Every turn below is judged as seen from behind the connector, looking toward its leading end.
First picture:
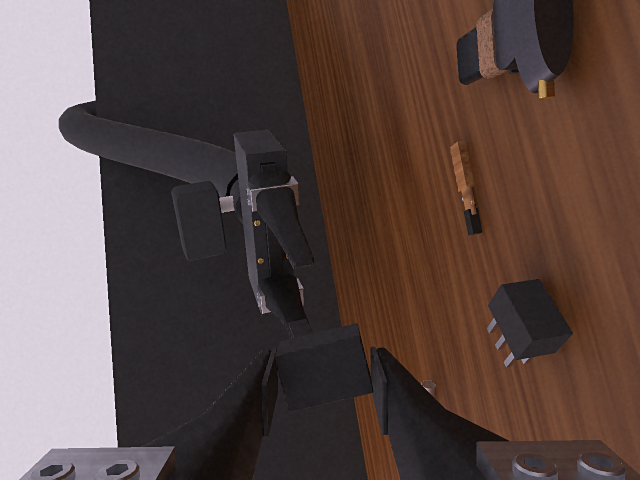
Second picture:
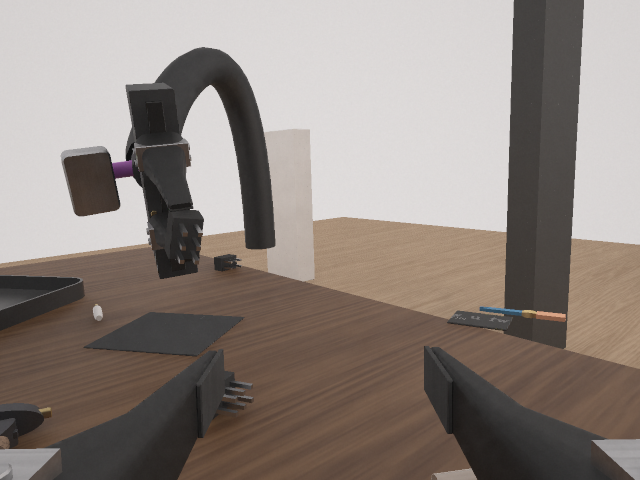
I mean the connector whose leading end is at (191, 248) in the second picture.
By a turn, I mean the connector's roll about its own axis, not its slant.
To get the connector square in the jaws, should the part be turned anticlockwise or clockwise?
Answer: clockwise
